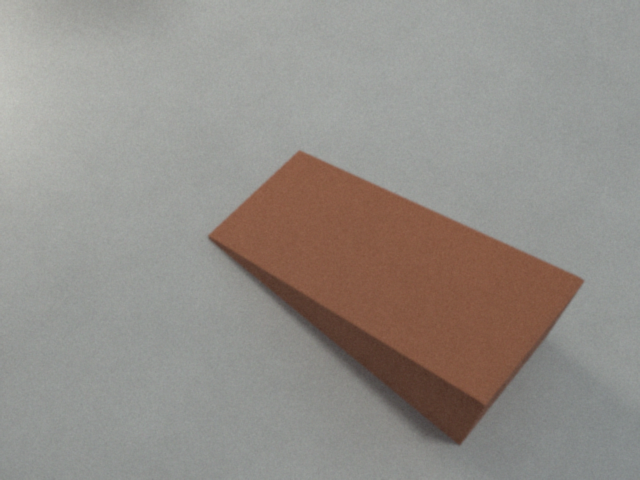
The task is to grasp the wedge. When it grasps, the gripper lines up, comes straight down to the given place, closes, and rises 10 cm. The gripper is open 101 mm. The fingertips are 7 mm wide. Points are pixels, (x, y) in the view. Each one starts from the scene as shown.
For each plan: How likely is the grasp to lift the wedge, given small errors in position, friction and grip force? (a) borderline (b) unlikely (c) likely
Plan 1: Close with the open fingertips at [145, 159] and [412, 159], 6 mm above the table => b
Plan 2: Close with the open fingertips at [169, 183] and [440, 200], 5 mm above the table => b
